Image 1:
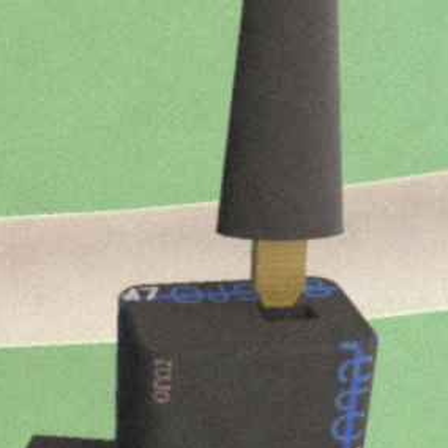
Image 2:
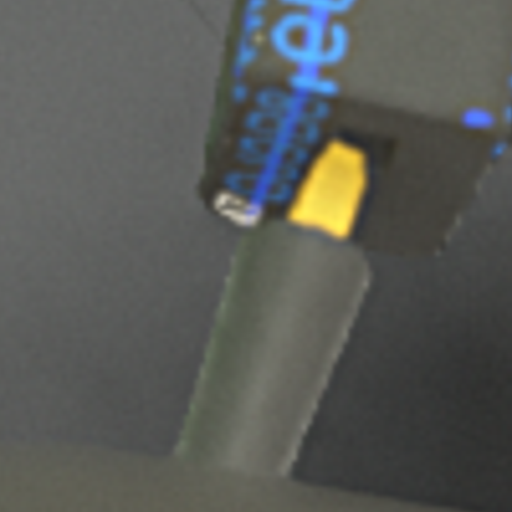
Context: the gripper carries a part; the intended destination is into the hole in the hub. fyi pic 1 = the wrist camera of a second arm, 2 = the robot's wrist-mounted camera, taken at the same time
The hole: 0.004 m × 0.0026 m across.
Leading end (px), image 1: (276, 304)
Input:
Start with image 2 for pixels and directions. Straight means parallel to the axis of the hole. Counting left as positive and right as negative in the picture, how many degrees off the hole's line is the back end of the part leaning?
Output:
8.9°
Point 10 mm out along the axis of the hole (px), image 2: (326, 354)
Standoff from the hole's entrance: 0.3 mm
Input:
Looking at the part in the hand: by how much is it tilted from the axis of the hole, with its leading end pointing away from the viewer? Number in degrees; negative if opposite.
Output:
1.2
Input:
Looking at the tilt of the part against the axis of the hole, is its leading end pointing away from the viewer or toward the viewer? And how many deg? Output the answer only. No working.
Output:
Away, 1.2°
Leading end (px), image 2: (342, 157)
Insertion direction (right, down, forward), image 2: [0.18, -0.97, 0.19]
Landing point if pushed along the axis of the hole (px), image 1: (276, 307)
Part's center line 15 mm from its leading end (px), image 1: (285, 99)
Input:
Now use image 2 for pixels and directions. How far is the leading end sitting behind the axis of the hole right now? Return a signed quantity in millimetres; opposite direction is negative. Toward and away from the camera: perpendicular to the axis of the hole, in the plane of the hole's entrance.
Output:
0.5
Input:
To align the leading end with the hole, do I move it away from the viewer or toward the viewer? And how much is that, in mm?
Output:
Toward, 0.5 mm
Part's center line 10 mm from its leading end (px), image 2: (272, 349)
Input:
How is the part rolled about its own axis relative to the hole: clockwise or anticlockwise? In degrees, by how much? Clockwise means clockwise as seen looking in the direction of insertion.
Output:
Clockwise, 3.1°
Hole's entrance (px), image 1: (286, 311)
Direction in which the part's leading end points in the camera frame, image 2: [0.33, -0.92, 0.20]
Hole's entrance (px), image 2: (363, 150)
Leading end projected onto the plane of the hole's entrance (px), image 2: (343, 151)
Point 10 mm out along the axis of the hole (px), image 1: (299, 183)
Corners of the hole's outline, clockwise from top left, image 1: (256, 305), (307, 303), (317, 317), (265, 320)
